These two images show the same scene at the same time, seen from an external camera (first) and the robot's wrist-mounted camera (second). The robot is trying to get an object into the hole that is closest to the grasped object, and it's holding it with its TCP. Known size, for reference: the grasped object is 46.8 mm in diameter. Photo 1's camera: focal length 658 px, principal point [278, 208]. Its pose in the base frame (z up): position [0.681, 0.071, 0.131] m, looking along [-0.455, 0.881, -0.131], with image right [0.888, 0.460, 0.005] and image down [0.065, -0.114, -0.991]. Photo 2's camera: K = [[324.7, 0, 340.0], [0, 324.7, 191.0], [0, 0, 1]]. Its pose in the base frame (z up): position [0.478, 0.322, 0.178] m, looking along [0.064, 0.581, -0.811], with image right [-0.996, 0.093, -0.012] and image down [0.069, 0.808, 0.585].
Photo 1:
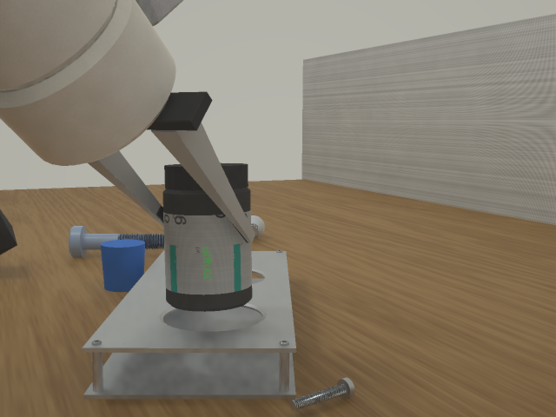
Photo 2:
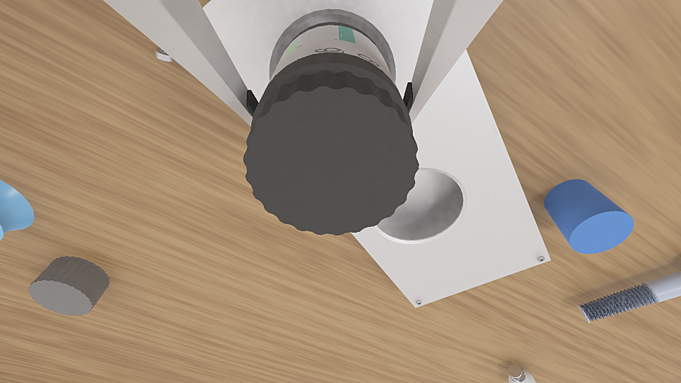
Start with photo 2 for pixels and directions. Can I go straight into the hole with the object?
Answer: Yes. It's lined up and straight, so guide it straight in.
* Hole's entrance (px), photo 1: [213, 314]
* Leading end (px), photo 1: [209, 301]
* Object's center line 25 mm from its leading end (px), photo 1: [208, 256]
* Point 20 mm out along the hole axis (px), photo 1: [213, 279]
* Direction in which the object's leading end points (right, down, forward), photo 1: [0.01, 0.99, 0.11]
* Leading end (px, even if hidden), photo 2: [332, 80]
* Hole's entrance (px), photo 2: [332, 80]
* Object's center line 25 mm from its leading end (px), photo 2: [332, 101]
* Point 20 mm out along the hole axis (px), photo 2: [331, 95]
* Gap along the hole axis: 0.0081 m
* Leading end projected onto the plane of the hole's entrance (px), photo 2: [333, 74]
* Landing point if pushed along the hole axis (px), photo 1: [209, 315]
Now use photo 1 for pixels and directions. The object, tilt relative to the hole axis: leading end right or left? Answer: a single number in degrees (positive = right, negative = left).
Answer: +1
